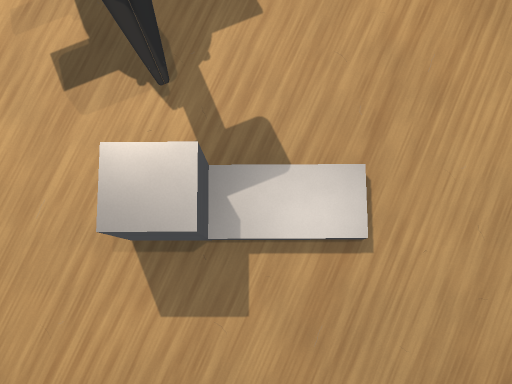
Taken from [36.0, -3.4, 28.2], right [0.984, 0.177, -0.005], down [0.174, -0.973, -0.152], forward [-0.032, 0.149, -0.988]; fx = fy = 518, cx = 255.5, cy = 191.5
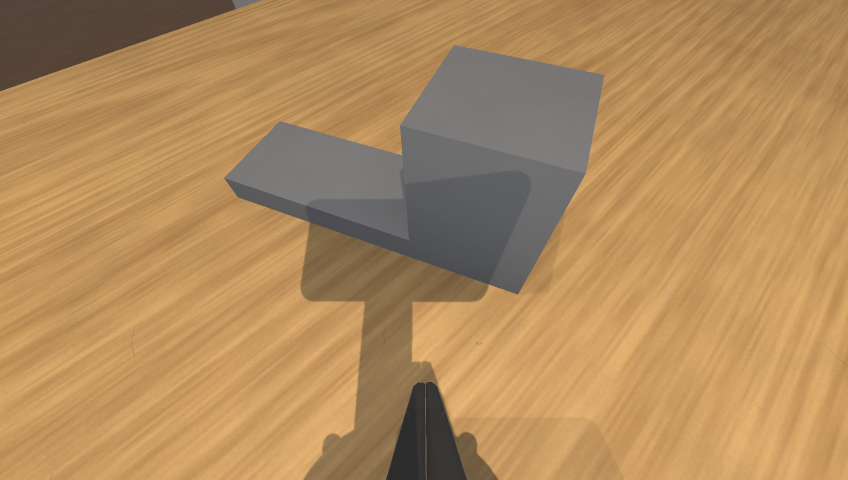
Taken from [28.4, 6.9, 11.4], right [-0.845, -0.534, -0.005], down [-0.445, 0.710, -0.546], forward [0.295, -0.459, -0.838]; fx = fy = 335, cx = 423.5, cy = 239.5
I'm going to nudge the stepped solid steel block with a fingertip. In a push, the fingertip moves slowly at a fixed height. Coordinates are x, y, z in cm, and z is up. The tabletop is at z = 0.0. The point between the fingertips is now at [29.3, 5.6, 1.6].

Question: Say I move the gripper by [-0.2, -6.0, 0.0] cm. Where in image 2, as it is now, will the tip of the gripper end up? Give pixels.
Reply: [520, 234]

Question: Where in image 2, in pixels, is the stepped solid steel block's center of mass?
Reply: [439, 182]

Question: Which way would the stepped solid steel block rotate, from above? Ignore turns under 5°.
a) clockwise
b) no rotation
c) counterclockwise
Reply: c
